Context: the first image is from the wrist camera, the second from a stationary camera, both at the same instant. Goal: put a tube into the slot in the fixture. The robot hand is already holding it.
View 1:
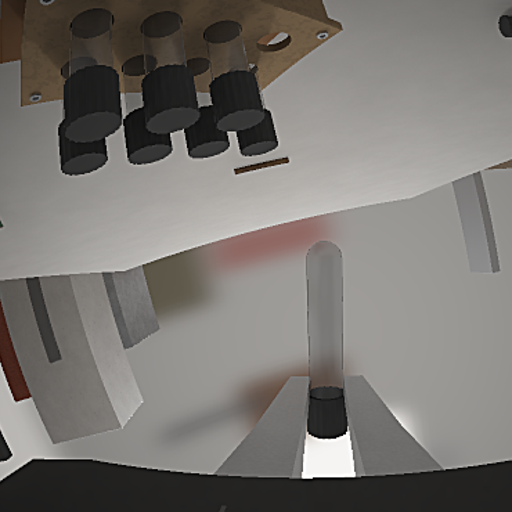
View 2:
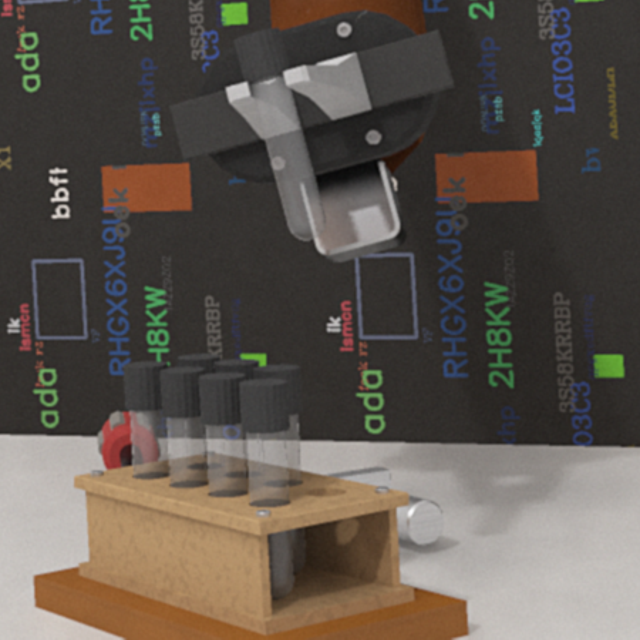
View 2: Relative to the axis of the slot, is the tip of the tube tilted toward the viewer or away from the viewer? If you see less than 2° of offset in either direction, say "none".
Toward
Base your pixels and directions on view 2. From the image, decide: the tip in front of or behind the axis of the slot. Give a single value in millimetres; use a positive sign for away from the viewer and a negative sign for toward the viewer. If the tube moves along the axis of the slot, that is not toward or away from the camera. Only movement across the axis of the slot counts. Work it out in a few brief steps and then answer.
View 2: tip at (311, 239), slot at (325, 492)
View 1: tip at (323, 240), slot at (274, 42)
Let g be the gap along the axis, d the offset away from view 2's camera, and s the offset to the right in view 2
s ≈ 0.0 mm
In view 2 it looks 74.7 mm out along the axis: 0.98 g + 0.2 d = 74.7
In view 1 it looks 61.6 mm out along the axis: 0.81 g - 0.58 d - 0.07 s = 61.6
Solving: g = 76.2 mm, d = 0.2 mm
Answer: 0.2
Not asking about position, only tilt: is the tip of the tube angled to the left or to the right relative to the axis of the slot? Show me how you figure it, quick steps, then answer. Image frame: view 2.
Tip at (311, 239)
50 mm back along its center line: (268, 79)
If it were straight, that would be at (302, 72)
The difference has a component of 34.5 px to the left
At about 3.33 px/mm, that's 34.5 / 3.33 = 10.4 mm
Its tail end leans asin(10.4 / 50) = 12° that way, so its tip points to the right
Answer: Right
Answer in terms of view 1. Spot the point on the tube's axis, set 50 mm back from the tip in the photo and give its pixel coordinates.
(326, 392)
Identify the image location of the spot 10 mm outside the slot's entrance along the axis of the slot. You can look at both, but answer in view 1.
(279, 63)
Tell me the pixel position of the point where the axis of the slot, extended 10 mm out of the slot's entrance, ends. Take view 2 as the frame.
(323, 459)
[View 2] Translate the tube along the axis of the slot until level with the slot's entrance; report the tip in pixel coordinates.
(325, 492)
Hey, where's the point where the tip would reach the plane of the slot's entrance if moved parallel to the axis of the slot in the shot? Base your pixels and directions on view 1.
(274, 42)
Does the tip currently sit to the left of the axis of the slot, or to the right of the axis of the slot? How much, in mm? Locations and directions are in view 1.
0.0 mm
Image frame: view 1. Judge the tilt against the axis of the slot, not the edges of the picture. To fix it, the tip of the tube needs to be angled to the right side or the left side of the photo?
It needs to be angled to the left side.
